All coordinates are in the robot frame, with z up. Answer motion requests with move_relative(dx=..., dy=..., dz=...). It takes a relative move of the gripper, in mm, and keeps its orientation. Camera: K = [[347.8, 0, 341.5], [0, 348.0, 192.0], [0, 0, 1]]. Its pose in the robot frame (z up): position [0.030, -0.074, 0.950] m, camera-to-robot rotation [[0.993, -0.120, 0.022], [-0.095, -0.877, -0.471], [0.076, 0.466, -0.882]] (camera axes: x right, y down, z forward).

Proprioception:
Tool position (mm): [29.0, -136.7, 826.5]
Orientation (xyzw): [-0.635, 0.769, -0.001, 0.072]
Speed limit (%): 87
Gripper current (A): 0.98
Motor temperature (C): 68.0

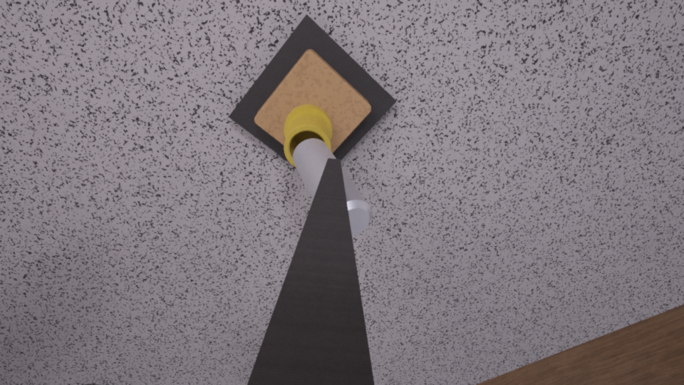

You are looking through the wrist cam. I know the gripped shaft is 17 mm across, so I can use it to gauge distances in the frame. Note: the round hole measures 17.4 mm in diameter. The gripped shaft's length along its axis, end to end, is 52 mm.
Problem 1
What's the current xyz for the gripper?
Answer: [29.0, -136.7, 826.5]

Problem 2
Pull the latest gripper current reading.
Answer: 0.98 A

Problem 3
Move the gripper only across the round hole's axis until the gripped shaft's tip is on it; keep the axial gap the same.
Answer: move_relative(dx=-1.1, dy=-0.4, dz=0.0)
